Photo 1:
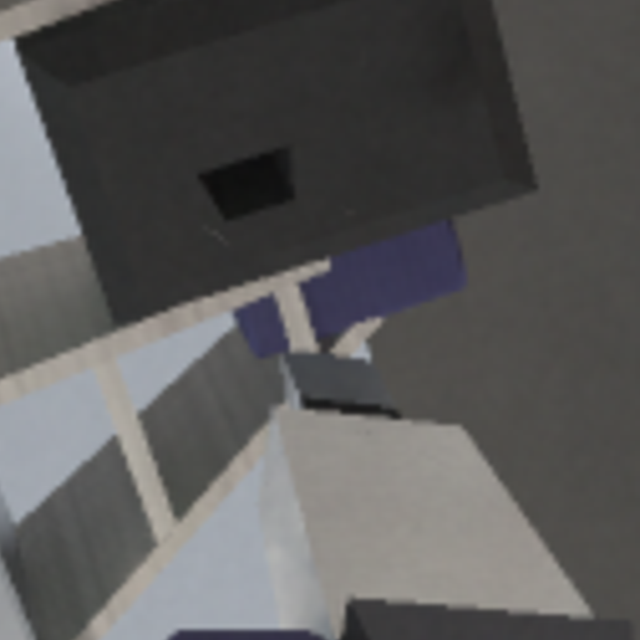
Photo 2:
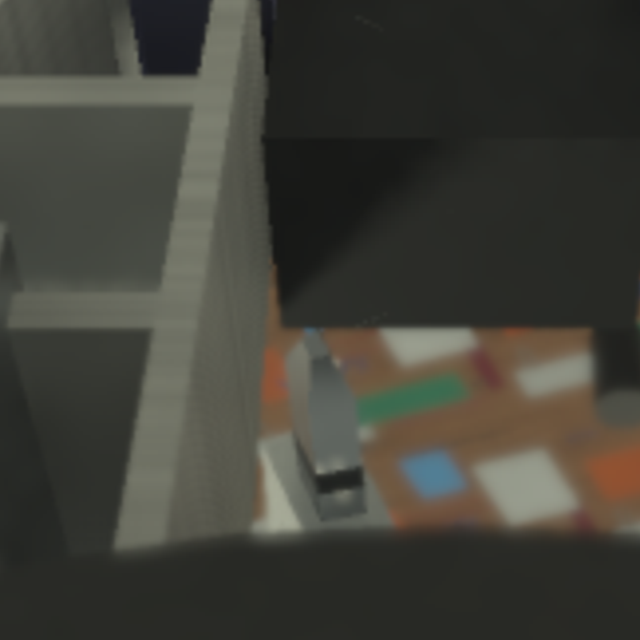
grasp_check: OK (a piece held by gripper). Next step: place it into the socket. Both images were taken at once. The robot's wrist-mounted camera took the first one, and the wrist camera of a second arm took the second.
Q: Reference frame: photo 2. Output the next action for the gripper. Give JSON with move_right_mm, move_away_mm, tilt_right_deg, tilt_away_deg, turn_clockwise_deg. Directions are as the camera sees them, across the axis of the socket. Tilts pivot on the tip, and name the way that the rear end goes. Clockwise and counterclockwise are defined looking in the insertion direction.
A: {"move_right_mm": 6.9, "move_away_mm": -0.6, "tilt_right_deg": -1, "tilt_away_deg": 0, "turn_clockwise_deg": -26}
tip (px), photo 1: (316, 362)
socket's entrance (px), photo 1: (251, 185)
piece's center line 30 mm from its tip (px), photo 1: (403, 570)
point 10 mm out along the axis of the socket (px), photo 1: (273, 236)
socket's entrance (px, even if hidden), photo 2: (419, 198)
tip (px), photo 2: (314, 345)
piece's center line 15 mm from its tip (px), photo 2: (329, 479)
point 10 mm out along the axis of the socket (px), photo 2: (421, 304)
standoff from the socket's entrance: 14 mm
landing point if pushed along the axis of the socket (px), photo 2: (302, 197)
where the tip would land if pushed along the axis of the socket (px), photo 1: (283, 281)
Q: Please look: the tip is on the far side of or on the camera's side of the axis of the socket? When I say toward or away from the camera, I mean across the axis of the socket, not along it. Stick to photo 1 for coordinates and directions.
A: far side
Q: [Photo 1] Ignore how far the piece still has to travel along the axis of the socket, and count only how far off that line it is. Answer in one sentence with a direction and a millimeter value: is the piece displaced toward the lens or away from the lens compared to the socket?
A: It is displaced 7 mm away from the lens.
